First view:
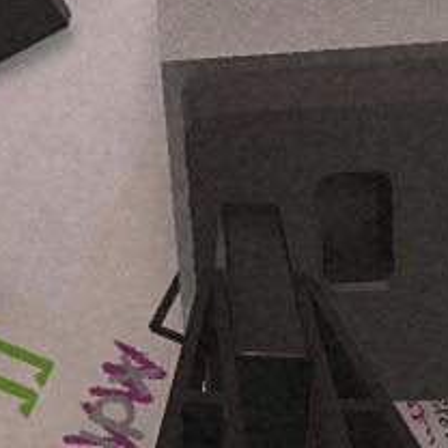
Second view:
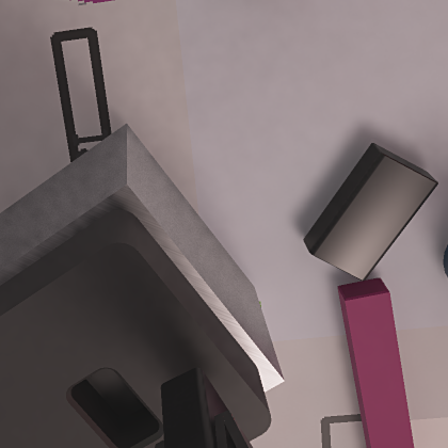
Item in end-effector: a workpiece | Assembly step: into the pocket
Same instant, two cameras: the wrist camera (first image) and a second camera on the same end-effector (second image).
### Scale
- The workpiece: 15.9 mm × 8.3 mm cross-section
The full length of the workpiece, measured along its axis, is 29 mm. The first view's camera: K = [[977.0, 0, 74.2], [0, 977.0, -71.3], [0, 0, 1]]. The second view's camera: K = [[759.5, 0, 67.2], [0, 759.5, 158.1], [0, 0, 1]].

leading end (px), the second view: (201, 408)
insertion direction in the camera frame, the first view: [0.06, -0.25, 0.97]
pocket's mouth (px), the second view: (115, 412)
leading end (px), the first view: (246, 252)
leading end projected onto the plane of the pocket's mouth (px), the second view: (197, 381)
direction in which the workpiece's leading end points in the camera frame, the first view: [0.08, -0.30, 0.95]
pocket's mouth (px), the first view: (358, 232)
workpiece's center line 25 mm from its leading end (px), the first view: (266, 386)
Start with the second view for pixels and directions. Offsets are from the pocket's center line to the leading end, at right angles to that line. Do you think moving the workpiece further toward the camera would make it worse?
Yes
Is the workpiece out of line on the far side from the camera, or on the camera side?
On the camera side, 6.7 mm.
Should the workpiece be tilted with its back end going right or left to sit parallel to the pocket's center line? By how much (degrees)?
0°
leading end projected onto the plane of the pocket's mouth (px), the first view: (240, 220)
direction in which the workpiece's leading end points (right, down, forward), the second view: [0.08, -0.30, 0.95]
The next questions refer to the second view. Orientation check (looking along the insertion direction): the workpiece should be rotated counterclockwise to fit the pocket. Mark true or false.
True
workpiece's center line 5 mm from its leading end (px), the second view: (203, 426)
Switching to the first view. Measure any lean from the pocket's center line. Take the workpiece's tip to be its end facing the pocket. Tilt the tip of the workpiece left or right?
Left
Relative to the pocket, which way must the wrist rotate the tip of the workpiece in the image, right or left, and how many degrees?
Left, 2 degrees
